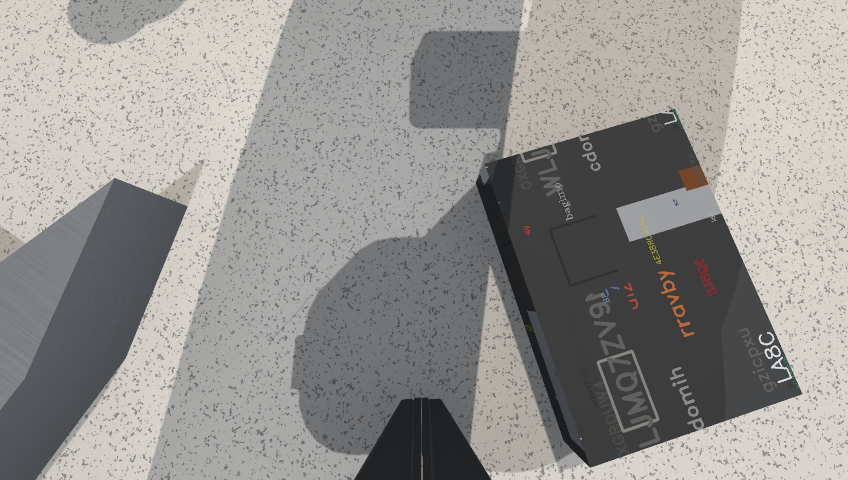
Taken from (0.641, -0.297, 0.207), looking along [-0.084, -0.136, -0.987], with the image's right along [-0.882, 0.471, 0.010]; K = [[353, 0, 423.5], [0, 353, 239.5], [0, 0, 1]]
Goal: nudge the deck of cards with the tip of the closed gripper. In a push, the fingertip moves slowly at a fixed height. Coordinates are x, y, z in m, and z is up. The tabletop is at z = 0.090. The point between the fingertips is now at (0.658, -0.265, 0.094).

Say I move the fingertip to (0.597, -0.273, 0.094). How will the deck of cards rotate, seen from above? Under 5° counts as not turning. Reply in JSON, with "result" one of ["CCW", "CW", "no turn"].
{"result": "no turn"}

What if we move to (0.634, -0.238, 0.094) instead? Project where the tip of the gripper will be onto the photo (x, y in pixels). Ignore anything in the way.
(534, 463)
